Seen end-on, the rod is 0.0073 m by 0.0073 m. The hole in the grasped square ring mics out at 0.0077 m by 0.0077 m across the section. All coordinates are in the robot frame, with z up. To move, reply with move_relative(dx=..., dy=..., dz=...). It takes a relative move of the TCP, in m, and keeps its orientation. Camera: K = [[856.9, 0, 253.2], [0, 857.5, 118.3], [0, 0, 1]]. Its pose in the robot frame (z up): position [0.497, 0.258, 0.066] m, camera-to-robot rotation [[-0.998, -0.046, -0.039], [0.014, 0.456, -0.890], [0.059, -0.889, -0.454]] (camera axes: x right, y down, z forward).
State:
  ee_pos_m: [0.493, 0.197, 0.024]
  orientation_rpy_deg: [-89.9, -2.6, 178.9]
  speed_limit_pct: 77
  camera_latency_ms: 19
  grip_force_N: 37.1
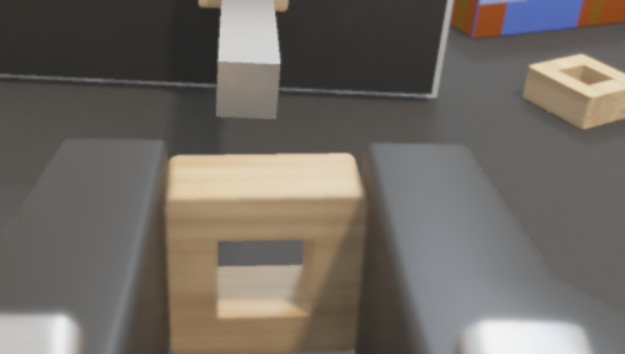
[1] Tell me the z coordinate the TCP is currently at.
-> 0.024
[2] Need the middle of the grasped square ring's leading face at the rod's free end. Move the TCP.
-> move_relative(dx=0.001, dy=-0.030, dz=-0.001)
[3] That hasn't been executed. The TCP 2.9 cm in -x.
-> move_relative(dx=-0.029, dy=0.000, dz=0.000)
